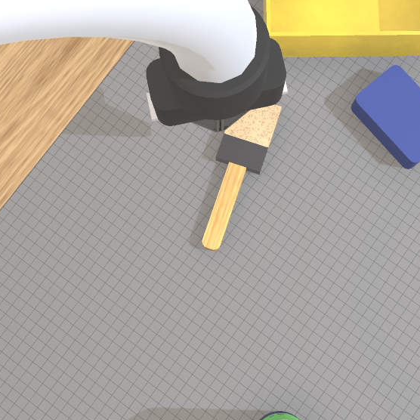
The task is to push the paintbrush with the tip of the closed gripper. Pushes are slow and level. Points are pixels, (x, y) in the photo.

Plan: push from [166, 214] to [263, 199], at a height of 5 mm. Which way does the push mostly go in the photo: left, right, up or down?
right

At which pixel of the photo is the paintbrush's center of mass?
[239, 160]

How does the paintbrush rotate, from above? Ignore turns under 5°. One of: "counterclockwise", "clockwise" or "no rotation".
counterclockwise
